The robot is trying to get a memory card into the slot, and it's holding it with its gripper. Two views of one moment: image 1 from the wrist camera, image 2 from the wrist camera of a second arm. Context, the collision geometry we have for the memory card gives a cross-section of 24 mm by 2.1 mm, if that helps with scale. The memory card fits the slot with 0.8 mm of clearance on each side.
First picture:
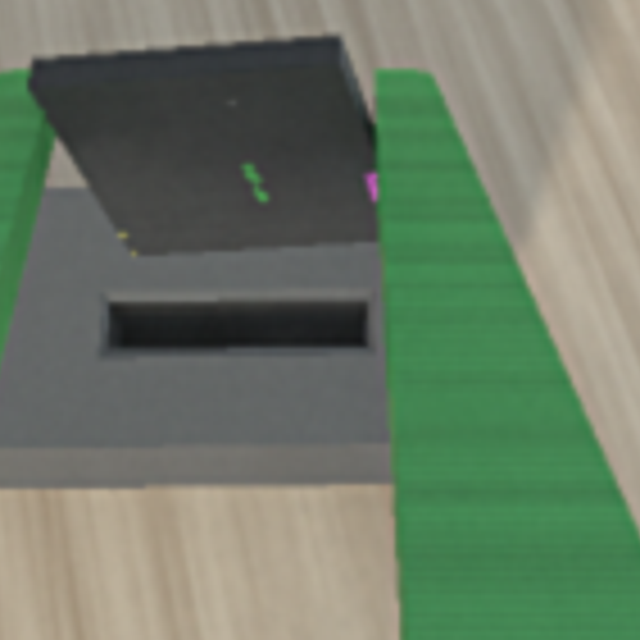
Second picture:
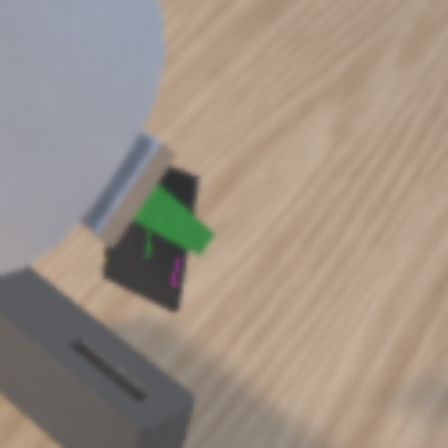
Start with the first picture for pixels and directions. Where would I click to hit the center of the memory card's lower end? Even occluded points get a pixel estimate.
[268, 234]
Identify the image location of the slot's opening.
[238, 322]
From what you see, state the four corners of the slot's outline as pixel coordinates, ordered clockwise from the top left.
[109, 300], [368, 297], [370, 345], [105, 348]
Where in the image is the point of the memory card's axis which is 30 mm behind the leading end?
[188, 72]
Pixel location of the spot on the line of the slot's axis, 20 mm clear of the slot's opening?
[230, 274]
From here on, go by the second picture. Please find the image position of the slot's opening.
[110, 369]
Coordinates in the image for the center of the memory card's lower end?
[139, 294]
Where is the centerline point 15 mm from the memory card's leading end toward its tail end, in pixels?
[147, 234]
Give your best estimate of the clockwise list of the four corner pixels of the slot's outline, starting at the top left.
[71, 345], [82, 340], [149, 394], [139, 400]
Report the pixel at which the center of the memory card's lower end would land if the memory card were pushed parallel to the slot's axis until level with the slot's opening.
[123, 374]
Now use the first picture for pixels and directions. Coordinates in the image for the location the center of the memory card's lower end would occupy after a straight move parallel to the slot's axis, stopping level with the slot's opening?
[274, 300]
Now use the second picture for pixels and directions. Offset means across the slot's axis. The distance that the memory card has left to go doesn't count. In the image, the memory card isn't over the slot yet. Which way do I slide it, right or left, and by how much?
Left, 3.7 mm
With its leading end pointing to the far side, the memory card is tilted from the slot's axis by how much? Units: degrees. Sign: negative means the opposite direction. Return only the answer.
-13
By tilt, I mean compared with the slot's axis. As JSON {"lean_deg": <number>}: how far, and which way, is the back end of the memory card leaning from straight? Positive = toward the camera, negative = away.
{"lean_deg": -13}
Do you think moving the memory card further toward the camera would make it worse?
Yes
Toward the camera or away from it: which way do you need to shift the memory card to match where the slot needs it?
Away
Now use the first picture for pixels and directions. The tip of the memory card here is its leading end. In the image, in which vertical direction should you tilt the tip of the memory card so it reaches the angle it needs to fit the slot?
Up
